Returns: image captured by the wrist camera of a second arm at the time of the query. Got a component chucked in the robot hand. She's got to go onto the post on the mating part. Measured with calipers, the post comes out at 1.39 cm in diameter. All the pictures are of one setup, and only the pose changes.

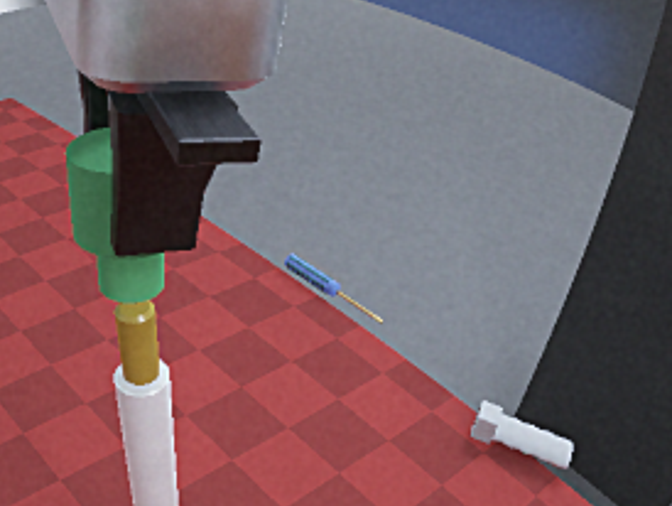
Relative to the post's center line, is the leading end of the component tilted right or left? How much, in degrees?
Left, 3 degrees
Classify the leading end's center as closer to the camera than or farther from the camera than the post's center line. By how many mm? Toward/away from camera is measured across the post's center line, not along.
Farther, 0.3 mm
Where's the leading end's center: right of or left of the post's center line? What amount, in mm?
Left, 0.1 mm

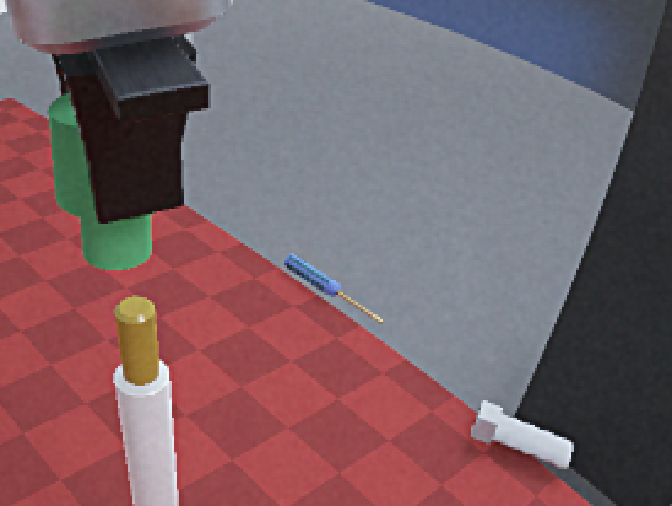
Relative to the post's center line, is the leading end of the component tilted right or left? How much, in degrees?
Left, 3 degrees
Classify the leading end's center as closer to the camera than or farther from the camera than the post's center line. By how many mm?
Closer, 1.5 mm
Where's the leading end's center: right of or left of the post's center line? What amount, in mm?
Left, 3.6 mm

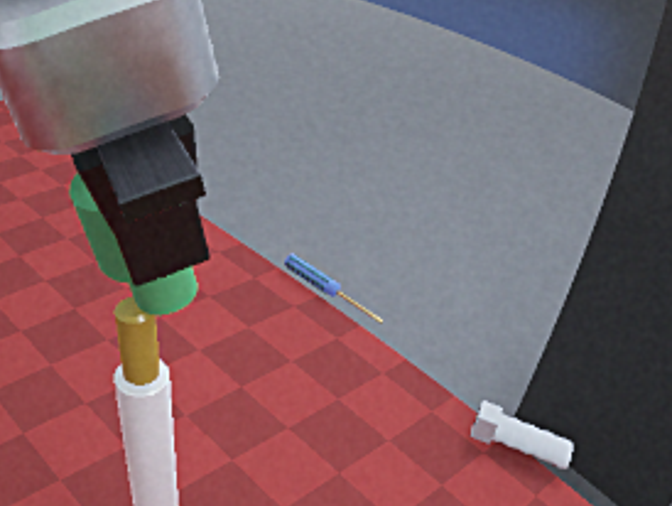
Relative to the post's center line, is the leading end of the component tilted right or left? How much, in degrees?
Right, 11 degrees
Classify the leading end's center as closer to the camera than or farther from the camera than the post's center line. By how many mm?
Farther, 2.6 mm
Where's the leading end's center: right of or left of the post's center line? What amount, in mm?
Right, 11.2 mm

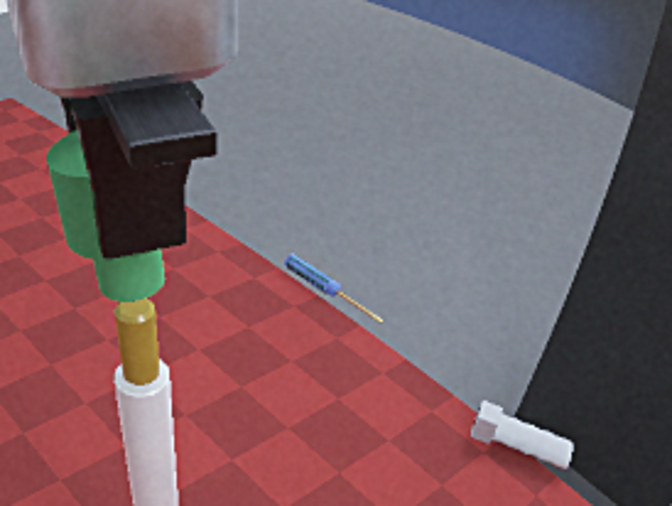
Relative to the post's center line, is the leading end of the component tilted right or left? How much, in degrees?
Right, 4 degrees
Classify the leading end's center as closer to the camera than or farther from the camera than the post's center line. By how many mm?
Closer, 2.2 mm
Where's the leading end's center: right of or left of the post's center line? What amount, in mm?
Right, 0.1 mm

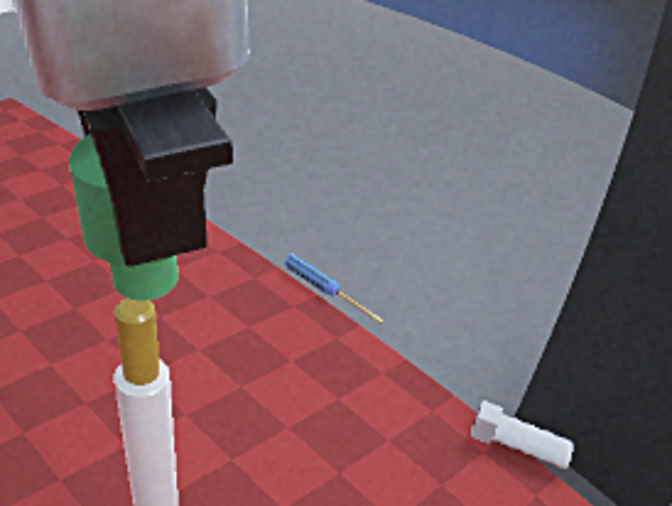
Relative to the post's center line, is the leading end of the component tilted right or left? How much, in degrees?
Right, 1 degree
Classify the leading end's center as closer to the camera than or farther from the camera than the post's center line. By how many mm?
Farther, 1.0 mm
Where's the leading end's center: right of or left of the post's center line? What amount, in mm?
Right, 4.5 mm

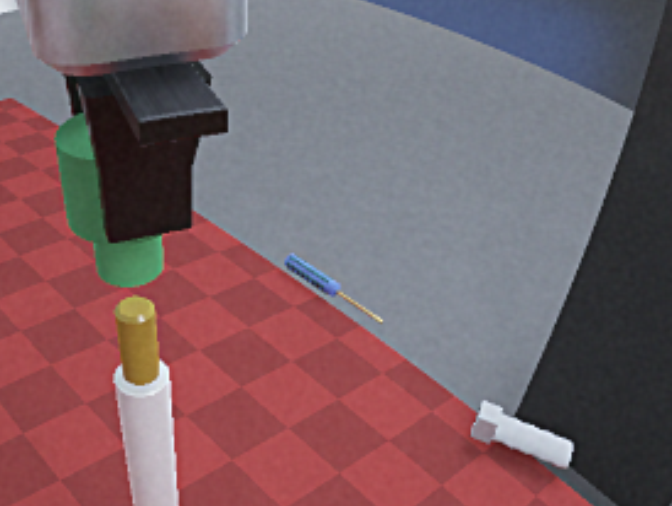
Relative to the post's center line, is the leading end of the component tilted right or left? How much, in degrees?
0 degrees
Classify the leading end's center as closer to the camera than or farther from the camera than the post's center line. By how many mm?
0.0 mm
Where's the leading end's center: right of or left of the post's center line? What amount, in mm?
0.0 mm

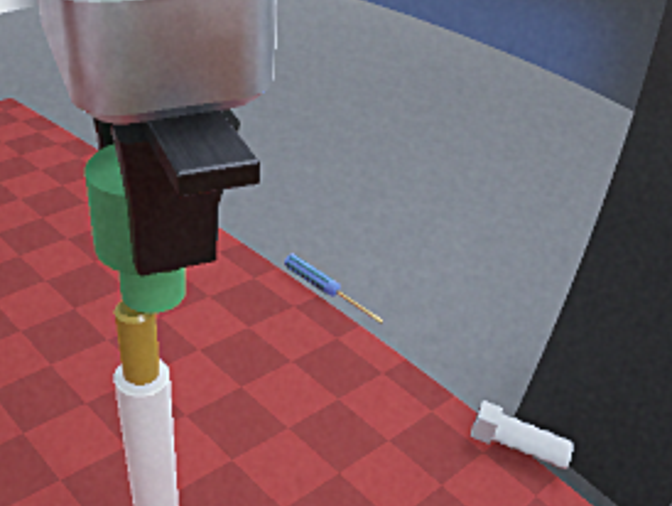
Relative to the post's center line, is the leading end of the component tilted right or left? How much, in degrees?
Left, 1 degree
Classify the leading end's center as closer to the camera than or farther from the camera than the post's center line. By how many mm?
Farther, 1.6 mm
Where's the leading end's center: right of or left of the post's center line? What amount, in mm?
Right, 6.8 mm

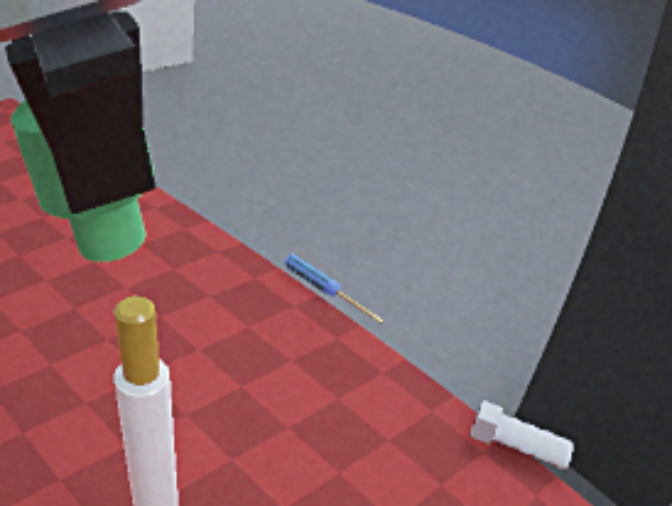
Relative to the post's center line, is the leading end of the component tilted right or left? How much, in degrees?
Right, 8 degrees
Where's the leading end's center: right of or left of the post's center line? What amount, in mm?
Left, 4.9 mm
